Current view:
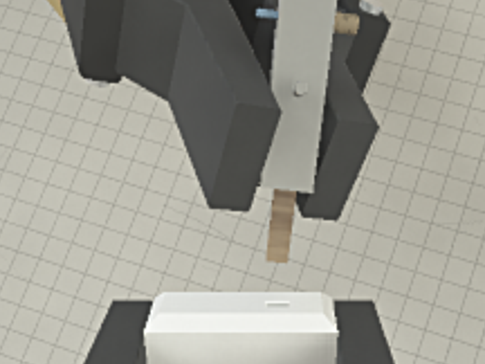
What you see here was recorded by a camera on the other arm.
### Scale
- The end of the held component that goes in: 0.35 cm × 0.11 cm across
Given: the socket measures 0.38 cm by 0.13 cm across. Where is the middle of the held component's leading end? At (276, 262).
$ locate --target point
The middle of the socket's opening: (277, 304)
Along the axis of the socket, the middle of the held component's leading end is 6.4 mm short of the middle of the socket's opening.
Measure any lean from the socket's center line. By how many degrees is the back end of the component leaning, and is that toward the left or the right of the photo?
6.5°, toward the right.
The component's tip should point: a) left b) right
b
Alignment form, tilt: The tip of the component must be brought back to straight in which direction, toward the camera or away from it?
The tip must be brought back 16.9° away from the camera.
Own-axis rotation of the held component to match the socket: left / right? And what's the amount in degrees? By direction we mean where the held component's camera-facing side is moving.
Can't tell exactly from this view: probably between 12.0° left and 36.0° right. A closer look or another angle would help.
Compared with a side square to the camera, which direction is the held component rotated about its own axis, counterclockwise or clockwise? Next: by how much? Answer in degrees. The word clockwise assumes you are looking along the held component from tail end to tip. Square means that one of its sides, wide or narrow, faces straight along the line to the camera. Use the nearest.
Hard to tell from this view: probably between 22.0° clockwise and 25.0° counterclockwise. A closer look or another angle would help.
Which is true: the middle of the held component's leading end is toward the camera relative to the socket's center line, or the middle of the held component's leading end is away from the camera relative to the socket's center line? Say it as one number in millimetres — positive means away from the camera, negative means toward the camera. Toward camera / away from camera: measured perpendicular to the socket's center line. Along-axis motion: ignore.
2.3
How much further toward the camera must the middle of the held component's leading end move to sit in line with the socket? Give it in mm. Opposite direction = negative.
2.3
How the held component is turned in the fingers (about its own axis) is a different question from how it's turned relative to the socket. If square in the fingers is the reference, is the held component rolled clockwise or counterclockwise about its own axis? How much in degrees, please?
Unclear from this view: somewhere between 29.0° clockwise and 19.0° counterclockwise. I'd look again from closer, or from another side.
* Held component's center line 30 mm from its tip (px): (300, 62)
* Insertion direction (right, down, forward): [0.00, 0.86, 0.51]
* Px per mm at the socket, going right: 6.2
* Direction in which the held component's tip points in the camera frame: [-0.12, 0.97, 0.23]
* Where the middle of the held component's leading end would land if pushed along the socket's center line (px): (276, 297)
